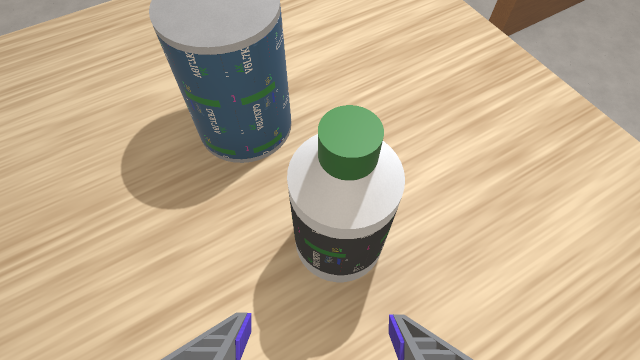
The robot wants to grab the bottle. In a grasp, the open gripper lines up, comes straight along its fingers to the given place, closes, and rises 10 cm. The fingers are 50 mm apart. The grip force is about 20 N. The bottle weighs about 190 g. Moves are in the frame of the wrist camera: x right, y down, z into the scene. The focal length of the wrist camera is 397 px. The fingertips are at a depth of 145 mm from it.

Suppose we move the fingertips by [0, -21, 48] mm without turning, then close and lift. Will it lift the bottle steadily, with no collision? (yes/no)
no
